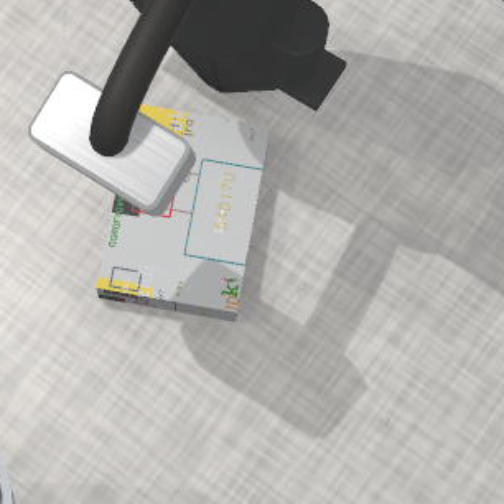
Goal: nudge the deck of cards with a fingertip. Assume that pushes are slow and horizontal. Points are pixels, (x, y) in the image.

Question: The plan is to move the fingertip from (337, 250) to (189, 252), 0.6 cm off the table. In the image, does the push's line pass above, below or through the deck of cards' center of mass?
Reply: Below it

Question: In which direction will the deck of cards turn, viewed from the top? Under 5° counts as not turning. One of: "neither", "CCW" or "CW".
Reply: CW
